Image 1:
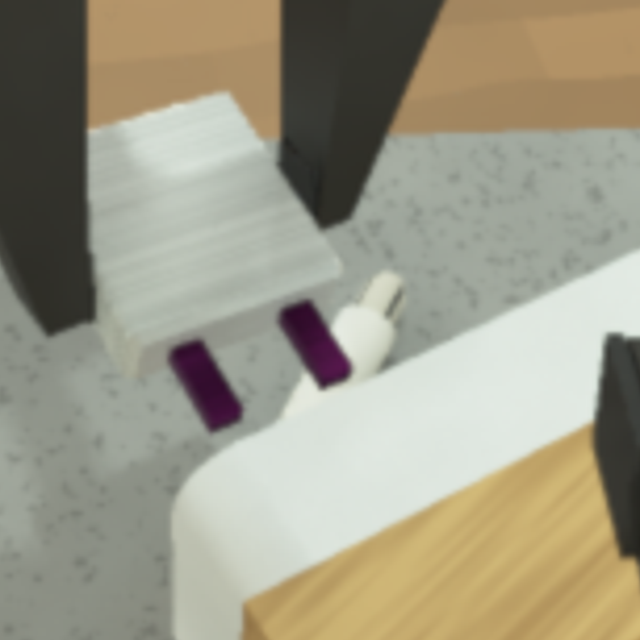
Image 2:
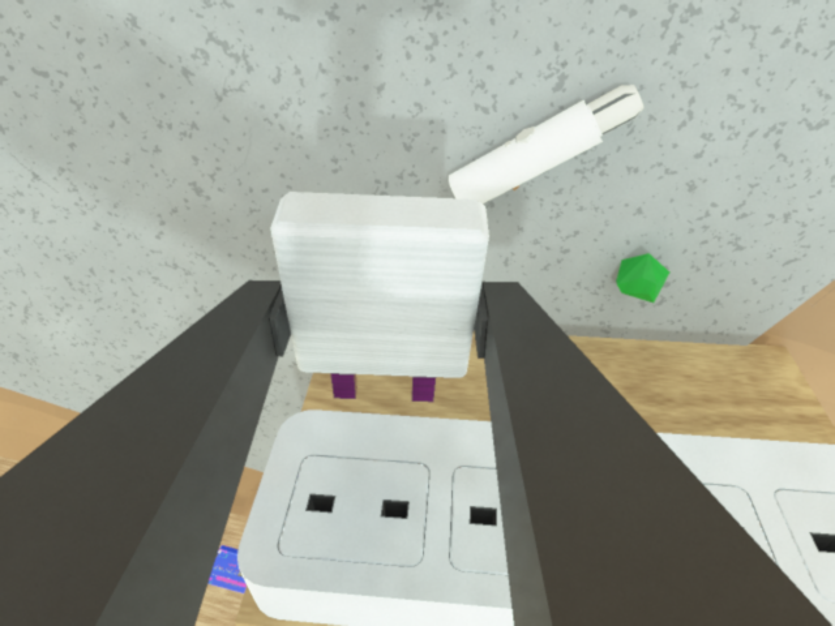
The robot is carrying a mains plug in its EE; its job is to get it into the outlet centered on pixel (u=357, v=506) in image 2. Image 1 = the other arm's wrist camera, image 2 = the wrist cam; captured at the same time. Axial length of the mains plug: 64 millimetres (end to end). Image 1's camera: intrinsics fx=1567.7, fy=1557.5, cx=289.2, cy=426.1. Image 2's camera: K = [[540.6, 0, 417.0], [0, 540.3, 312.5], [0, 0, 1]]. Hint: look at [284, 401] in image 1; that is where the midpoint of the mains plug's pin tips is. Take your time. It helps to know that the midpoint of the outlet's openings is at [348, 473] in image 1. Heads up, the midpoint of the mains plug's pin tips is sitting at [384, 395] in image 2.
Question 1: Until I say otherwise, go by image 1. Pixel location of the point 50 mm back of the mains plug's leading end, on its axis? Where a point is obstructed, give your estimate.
[155, 192]
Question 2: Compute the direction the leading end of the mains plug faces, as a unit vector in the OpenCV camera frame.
[0.48, 0.79, -0.39]
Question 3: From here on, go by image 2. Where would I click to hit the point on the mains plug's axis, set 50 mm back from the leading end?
[382, 262]
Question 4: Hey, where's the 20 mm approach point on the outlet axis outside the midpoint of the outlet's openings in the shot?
[352, 467]
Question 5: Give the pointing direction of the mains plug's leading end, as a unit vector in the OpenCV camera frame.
[-0.04, 0.69, 0.72]
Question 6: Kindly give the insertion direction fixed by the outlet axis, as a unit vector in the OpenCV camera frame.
[0.00, 0.75, 0.66]
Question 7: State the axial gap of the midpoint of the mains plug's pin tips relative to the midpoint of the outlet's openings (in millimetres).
27 mm
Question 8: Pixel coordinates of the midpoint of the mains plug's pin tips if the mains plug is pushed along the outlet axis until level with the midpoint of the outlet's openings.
[387, 451]
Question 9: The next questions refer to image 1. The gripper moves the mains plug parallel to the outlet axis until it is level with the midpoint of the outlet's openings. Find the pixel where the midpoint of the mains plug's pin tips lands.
[370, 519]
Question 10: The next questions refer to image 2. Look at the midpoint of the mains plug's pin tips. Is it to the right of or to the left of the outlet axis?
right
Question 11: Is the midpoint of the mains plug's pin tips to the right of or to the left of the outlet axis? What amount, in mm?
right, 11 mm
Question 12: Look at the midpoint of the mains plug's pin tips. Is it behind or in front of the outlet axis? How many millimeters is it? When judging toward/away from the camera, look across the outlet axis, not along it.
behind, 18 mm
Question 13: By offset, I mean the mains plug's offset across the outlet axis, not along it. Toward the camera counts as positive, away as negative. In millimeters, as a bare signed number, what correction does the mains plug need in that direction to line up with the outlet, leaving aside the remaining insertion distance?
18
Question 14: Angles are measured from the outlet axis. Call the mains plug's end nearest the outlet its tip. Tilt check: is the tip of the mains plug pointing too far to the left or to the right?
left
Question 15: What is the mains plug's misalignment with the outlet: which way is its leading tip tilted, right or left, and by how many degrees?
Left, 2 degrees
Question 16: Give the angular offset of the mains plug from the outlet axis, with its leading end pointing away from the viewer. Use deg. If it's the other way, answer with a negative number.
5
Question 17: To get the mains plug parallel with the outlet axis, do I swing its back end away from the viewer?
yes
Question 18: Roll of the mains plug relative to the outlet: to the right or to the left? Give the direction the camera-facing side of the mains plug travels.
right
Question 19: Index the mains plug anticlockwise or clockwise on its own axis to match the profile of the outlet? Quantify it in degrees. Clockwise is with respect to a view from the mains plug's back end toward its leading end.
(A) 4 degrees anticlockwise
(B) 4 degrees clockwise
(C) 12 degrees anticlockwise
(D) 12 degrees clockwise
B
